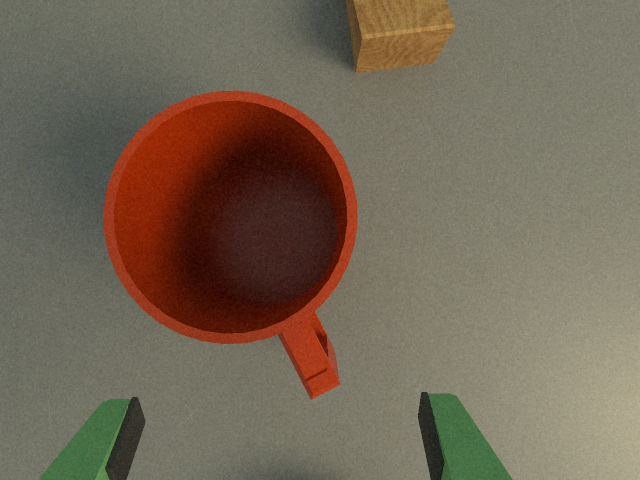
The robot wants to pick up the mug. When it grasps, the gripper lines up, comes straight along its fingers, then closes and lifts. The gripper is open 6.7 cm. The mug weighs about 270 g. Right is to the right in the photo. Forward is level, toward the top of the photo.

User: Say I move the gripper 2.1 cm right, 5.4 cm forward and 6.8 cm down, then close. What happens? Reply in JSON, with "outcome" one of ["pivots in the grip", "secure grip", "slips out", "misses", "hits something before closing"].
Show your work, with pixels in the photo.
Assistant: Open fingertips: (262, 212) and (437, 209)
Their height above the table: 8.2 cm
Way in: clear.
The fingers overlap it by 2.9 cm from their tips.
Width at the pads: 0.7 cm
Once gripped, the pads press on it about 5° from head-on.
Weight: about 270 g
Center of mass: (259, 238)
The pads can hold that.
Answer: {"outcome": "secure grip"}

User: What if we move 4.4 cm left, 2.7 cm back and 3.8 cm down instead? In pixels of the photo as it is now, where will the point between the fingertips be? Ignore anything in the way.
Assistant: (150, 457)

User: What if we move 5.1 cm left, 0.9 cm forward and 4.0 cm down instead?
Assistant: (132, 341)

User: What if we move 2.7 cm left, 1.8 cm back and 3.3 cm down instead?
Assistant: (200, 434)
